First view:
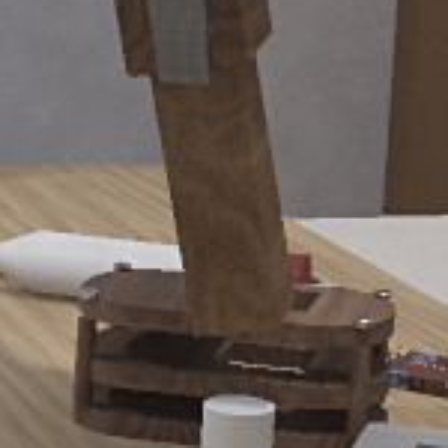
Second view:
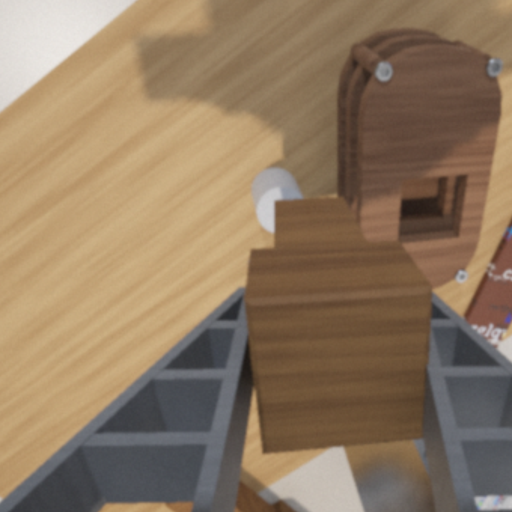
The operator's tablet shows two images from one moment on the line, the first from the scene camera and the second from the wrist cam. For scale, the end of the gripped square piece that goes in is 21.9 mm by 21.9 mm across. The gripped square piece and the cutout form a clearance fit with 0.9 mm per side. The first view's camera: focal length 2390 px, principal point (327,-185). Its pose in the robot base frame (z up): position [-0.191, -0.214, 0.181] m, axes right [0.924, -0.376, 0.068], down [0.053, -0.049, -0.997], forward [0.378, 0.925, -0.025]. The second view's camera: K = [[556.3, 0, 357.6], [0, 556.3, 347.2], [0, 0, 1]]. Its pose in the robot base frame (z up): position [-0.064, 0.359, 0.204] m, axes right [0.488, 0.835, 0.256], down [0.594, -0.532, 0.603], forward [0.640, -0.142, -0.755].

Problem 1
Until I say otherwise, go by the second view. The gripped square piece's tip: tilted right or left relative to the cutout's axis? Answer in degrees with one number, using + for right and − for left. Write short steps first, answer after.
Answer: Tip at (310,232)
50 mm back along its center line: (322,284)
If it were straight, that would be at (347,318)
The difference has a component of 23.1 px left
At about 3.89 px/mm, that's 23.1 / 3.89 = 5.9 mm
Its rear end leans asin(5.9 / 50) = 7° that way, so its tip points right
Final answer: 7

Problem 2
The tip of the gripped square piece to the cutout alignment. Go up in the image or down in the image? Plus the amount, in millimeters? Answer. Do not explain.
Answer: up, 0.5 mm

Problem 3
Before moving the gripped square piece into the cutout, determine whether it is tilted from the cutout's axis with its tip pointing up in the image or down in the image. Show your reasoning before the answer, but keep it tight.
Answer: Tip at (310,232)
50 mm back along its center line: (322,284)
If it were straight, that would be at (347,318)
The difference has a component of 34.2 px up in the image
At about 3.29 px/mm, that's 34.2 / 3.29 = 10.4 mm
Its rear end leans asin(10.4 / 50) = 12° that way, so its tip points down in the image
Final answer: down
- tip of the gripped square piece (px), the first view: (245,317)
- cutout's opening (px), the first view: (271,297)
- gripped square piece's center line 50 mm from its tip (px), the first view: (213,124)
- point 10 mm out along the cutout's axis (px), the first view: (273,260)
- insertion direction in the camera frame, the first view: [-0.07, 1.00, 0.03]
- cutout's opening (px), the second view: (431,210)
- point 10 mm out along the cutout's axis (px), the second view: (442,222)
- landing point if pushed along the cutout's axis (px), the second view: (308,226)
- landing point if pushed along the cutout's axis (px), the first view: (244,335)

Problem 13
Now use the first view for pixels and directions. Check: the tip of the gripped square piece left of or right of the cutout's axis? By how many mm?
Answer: left, 6.3 mm

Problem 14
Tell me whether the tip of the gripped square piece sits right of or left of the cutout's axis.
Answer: left
